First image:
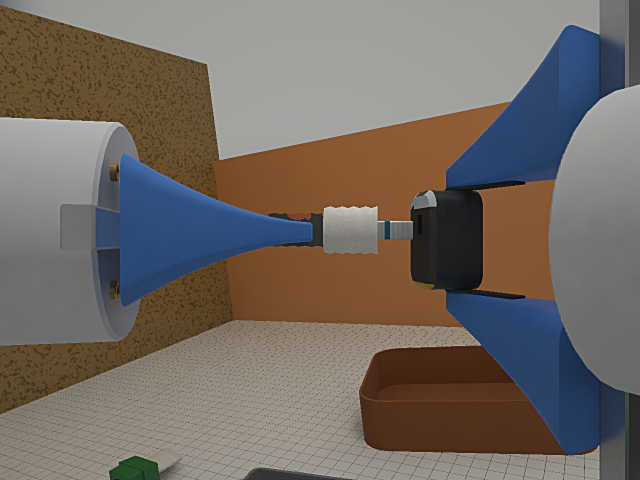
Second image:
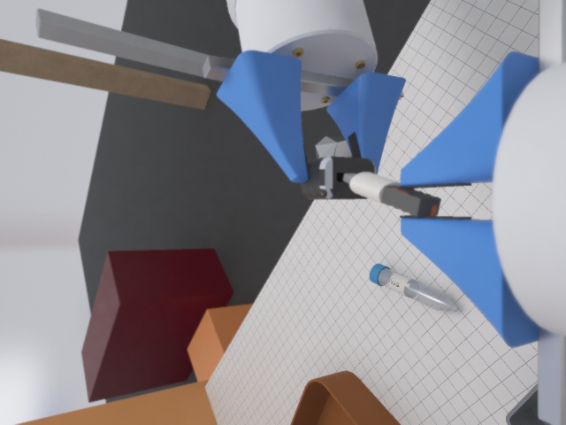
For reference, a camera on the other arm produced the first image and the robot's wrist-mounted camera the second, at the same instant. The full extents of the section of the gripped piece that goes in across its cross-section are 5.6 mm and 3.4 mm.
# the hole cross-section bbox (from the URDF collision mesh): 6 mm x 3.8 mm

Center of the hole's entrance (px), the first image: (419, 224)
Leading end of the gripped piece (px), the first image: (412, 230)
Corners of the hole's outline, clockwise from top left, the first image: (417, 215), (422, 214), (422, 234), (417, 234)
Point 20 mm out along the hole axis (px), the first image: (355, 224)
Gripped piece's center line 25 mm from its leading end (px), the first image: (330, 230)
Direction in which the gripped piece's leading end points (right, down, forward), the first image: [0.99, 0.01, -0.11]
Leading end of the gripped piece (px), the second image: (348, 177)
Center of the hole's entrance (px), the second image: (342, 177)
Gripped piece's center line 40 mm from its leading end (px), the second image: (420, 204)
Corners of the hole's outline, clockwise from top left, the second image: (336, 172), (347, 172), (348, 181), (336, 181)
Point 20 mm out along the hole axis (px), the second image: (374, 174)
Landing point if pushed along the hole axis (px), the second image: (345, 177)
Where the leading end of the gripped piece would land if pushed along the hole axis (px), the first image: (419, 230)
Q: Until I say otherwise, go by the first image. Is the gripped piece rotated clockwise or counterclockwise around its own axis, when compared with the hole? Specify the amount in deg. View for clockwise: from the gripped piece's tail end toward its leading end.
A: 0.0°
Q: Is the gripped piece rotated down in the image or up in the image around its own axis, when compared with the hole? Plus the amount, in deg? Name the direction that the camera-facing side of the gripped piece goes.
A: 0.0°
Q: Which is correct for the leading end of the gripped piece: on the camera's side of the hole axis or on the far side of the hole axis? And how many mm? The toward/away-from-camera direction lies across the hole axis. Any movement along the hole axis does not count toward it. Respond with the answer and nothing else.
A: Far side, 0.1 mm
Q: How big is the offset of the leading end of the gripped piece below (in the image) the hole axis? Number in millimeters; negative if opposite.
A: 1.8
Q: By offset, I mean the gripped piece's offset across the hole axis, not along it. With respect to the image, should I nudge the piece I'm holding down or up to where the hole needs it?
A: up
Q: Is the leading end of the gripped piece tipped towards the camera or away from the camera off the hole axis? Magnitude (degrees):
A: Towards, 16.4°
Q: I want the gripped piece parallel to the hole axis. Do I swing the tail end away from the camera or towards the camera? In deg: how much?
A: Towards, 16.4°
